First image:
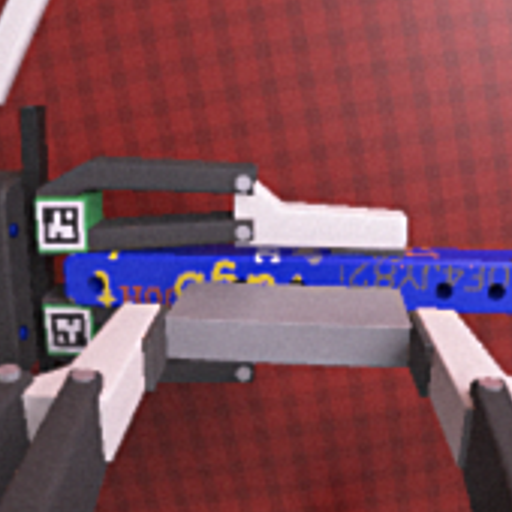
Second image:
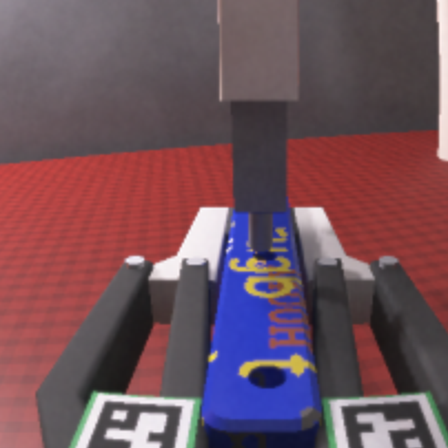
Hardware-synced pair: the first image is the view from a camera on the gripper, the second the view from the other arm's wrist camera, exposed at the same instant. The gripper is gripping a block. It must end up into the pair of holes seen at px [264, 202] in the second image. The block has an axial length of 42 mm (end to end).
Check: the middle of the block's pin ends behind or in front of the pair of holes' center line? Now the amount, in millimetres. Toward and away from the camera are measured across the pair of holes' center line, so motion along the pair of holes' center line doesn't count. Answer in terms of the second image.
In front, 23.4 mm
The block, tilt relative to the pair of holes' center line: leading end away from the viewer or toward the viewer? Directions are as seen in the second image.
Away
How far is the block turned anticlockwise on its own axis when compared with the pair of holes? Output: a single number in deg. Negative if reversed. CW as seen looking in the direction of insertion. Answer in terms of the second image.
0
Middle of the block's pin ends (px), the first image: [295, 291]
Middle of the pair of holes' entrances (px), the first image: [371, 290]
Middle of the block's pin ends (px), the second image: [260, 209]
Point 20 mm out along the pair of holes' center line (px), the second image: [264, 139]
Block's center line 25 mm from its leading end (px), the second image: [260, 116]
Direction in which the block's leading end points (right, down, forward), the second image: [0.01, 0.95, 0.33]
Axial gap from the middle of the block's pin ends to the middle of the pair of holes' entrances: 5.7 mm
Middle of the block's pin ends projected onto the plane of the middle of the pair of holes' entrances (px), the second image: [260, 230]
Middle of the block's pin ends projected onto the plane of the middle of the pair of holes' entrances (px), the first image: [295, 285]
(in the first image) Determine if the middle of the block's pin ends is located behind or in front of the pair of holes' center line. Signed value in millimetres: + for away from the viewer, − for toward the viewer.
-6.1
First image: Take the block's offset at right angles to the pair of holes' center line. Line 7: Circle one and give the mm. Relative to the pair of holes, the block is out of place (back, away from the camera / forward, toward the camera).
Forward, toward the camera, 6.1 mm
